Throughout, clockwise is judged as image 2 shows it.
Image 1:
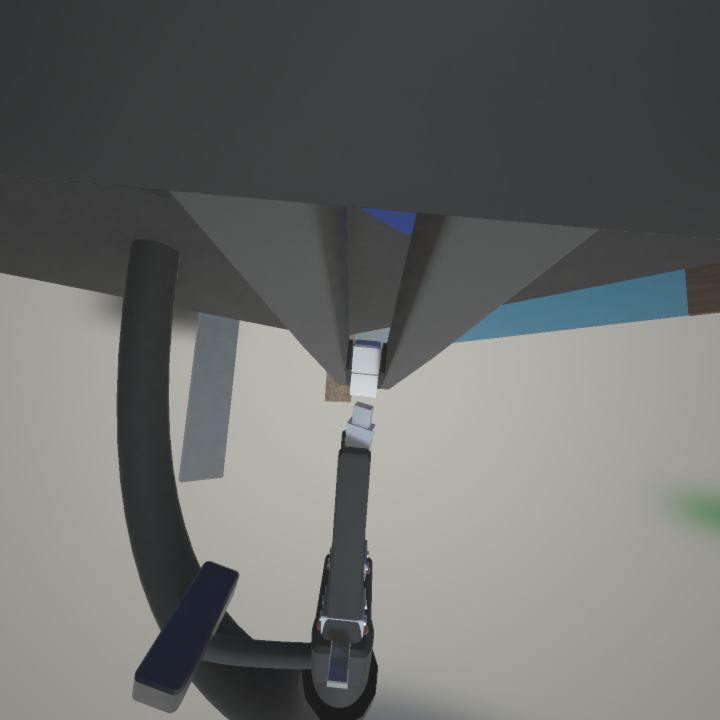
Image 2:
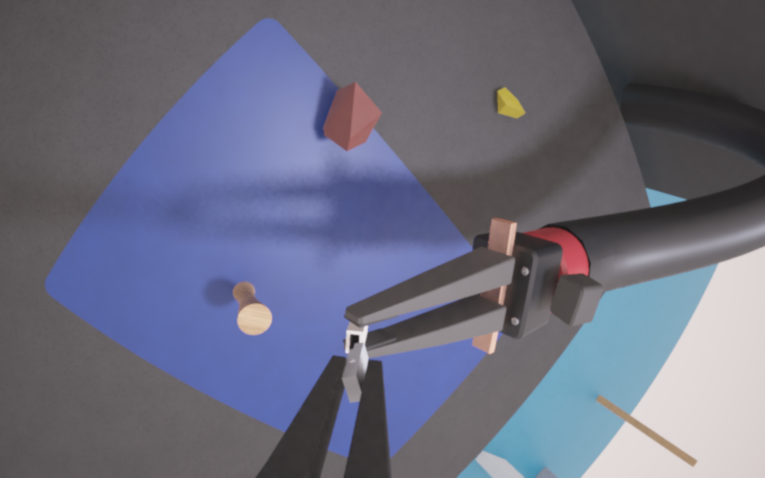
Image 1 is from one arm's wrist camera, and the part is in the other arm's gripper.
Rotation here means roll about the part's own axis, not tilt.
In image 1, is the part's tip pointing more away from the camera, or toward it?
Toward
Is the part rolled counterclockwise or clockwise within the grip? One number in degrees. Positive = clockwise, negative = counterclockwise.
-18
